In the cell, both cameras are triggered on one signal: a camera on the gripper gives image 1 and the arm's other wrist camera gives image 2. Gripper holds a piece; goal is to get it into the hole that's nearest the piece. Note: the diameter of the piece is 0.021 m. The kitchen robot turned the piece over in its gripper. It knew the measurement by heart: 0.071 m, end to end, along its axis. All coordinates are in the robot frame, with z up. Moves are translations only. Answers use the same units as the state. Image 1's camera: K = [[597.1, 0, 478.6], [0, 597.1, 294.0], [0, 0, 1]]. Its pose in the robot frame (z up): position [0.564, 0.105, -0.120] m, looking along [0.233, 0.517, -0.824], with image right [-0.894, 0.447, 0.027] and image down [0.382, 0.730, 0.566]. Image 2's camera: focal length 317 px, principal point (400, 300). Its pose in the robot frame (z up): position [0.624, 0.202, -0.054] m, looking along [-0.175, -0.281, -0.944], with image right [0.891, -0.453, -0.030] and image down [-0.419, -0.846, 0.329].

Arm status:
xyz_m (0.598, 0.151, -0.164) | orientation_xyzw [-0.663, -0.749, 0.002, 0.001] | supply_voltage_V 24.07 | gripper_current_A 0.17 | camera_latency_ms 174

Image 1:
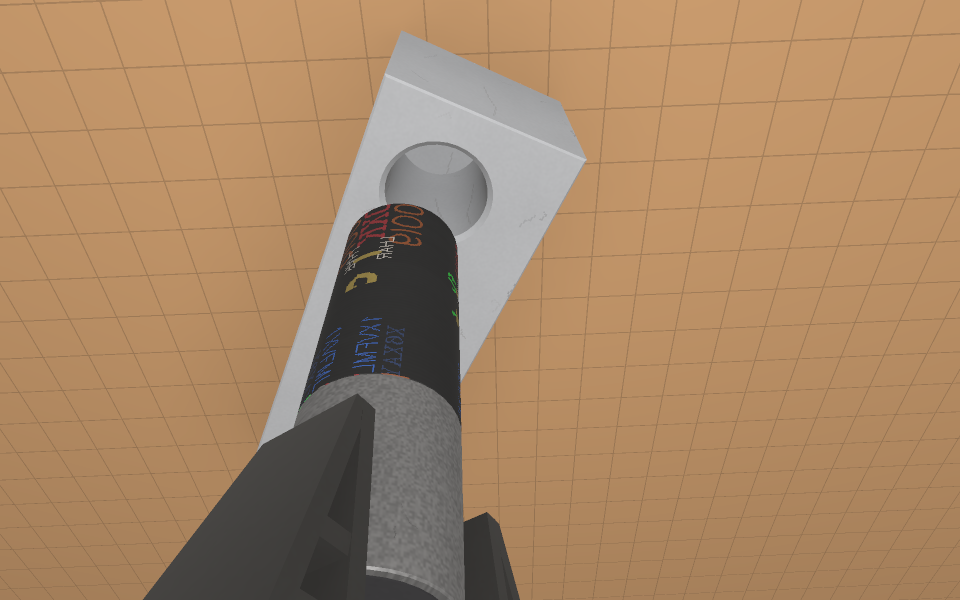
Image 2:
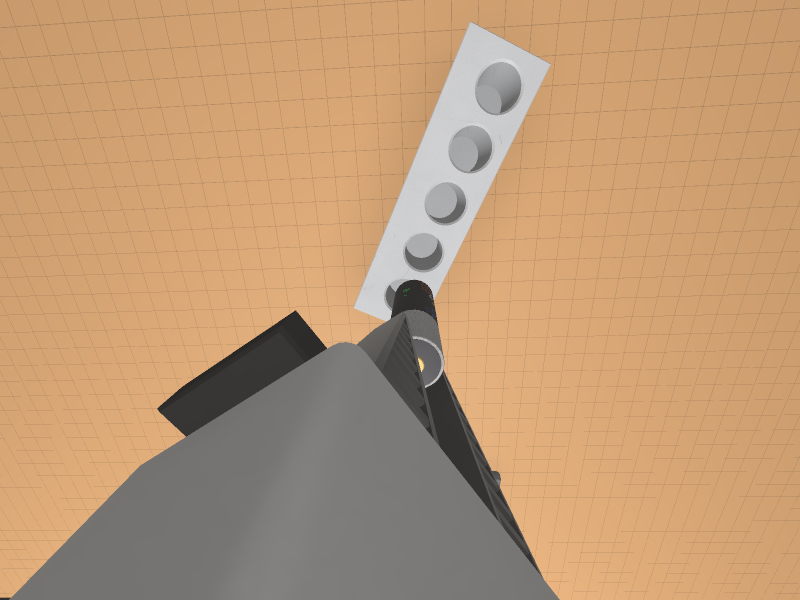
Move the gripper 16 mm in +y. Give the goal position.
(0.598, 0.167, -0.164)
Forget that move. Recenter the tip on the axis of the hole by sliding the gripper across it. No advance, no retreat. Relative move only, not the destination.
(-0.007, -0.001, 0.000)
